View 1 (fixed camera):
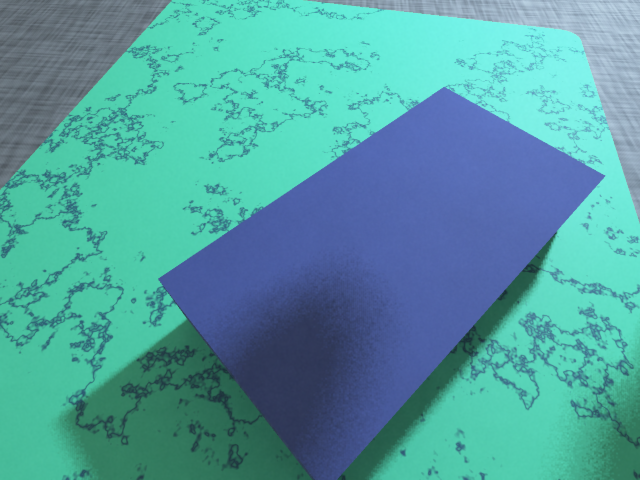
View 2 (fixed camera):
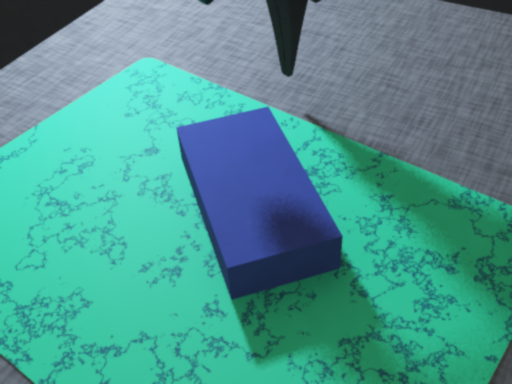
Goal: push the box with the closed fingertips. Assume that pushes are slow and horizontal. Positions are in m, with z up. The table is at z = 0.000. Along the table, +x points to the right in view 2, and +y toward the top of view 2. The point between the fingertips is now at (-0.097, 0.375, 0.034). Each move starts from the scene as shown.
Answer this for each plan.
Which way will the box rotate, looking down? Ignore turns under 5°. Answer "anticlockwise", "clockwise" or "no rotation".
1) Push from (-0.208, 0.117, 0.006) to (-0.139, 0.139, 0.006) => anticlockwise
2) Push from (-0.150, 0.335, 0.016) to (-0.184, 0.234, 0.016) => anticlockwise
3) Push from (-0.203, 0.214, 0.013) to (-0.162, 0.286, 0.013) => clockwise
